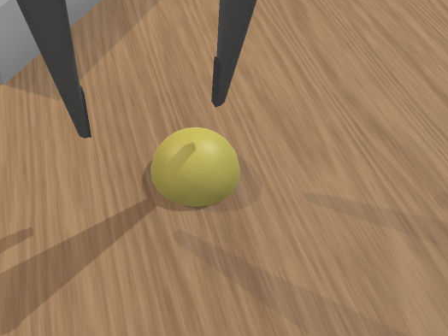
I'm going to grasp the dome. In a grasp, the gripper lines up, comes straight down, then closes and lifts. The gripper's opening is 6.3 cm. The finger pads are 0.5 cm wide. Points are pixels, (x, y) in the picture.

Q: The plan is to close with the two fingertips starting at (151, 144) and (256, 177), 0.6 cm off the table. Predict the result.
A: It's held firmly, and lifts cleanly.
